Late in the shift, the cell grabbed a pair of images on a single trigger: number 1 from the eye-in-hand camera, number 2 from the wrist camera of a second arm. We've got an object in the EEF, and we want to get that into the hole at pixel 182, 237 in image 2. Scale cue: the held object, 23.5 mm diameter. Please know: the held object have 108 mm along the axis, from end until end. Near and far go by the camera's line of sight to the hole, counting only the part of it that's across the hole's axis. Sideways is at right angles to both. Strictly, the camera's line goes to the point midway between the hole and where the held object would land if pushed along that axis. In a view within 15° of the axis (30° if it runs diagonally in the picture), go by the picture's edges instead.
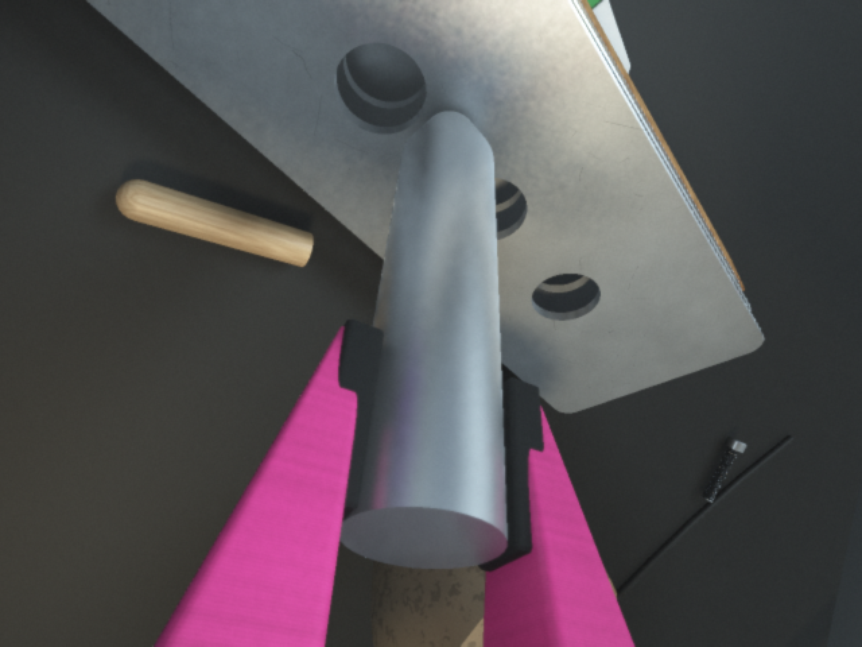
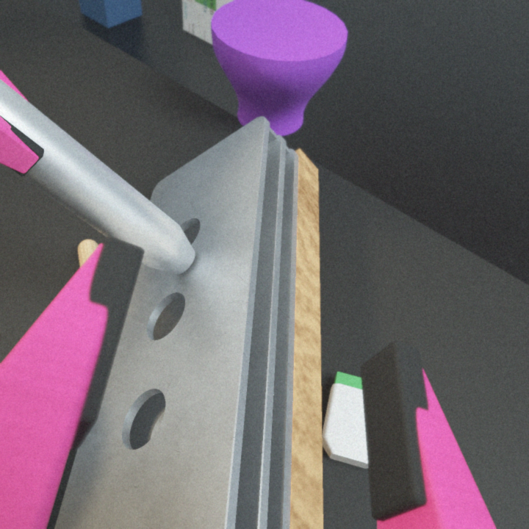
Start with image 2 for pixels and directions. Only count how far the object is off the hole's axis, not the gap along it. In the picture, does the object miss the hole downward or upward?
It misses downward in the picture.

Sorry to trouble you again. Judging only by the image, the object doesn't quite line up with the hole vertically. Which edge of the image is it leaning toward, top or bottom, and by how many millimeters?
Bottom, 9 mm

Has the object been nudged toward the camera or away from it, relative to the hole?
Toward it
